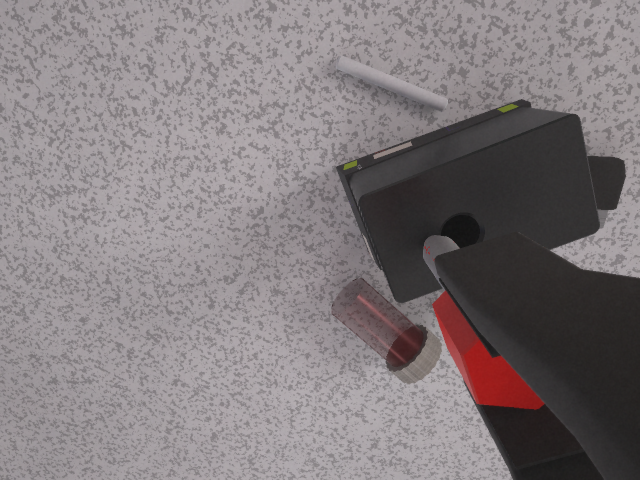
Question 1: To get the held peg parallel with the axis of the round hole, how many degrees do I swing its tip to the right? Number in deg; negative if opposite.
0
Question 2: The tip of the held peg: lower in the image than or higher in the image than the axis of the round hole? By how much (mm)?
2.9 mm lower
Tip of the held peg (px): [434, 244]
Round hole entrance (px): [461, 234]
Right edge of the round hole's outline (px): [481, 234]
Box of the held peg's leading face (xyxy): [424, 235, 444, 254]
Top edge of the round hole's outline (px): [463, 215]
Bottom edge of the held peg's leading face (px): [433, 254]
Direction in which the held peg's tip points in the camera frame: [-0.04, -0.34, 0.94]
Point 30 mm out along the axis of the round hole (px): [497, 271]
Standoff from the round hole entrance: 1.4 mm
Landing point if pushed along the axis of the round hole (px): [433, 243]
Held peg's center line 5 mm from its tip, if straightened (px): [438, 250]
